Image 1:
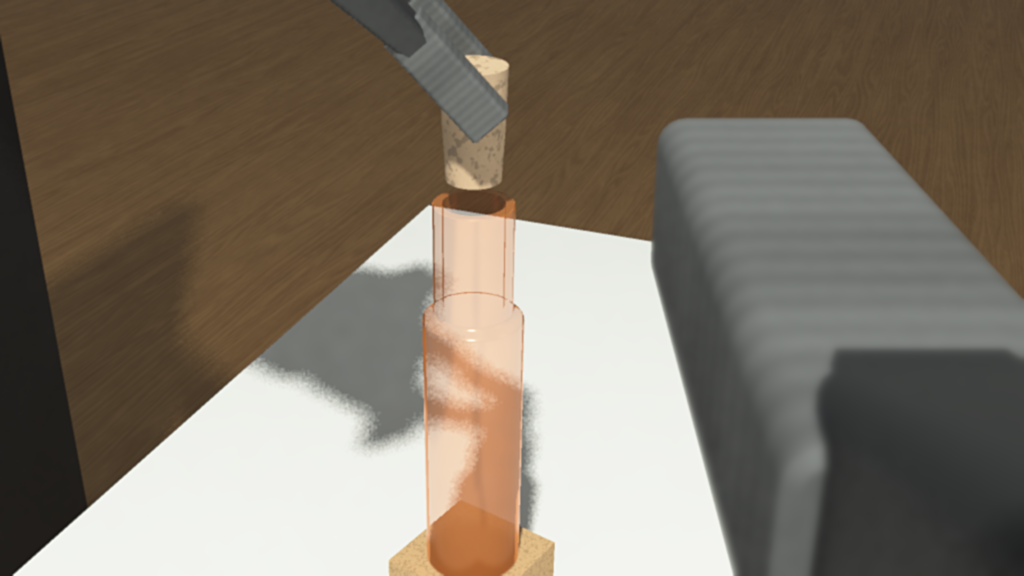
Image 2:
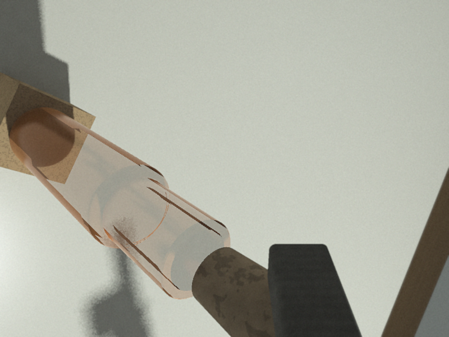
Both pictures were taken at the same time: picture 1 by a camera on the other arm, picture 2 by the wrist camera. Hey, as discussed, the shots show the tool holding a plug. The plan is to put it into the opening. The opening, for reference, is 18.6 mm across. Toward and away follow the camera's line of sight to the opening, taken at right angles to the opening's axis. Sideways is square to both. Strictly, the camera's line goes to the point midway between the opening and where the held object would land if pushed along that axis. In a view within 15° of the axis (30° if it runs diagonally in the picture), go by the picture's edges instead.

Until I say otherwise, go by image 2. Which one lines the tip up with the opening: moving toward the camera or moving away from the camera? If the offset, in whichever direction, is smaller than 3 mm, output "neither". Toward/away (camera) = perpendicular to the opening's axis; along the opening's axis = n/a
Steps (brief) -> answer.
Image 2: tip at (216, 274), opening at (198, 260)
Image 1: tip at (473, 178), opening at (473, 203)
Let g be the gap along the axis, d the offset away from image 2's camera, and s the offset downward in image 2
s ≈ 0.1 mm
In image 2 it looks 5.8 mm out along the axis: 0.78 g + 0.63 d = 5.8
In image 1 it looks 6.9 mm out along the axis: 0.92 g - 0.32 d - 0.22 s = 6.9
Solving: g = 7.5 mm, d = -0.1 mm
So: neither
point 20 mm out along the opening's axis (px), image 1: (474, 137)
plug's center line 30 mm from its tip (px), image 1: (473, 76)
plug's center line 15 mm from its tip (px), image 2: (257, 307)
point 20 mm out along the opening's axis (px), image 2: (249, 301)
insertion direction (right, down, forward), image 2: [-0.67, -0.33, 0.67]
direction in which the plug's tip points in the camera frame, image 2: [-0.67, -0.33, 0.67]
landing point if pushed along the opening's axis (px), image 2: (198, 260)
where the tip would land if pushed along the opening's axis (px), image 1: (473, 203)
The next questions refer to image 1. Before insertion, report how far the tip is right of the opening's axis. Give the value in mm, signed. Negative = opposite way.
-0.1
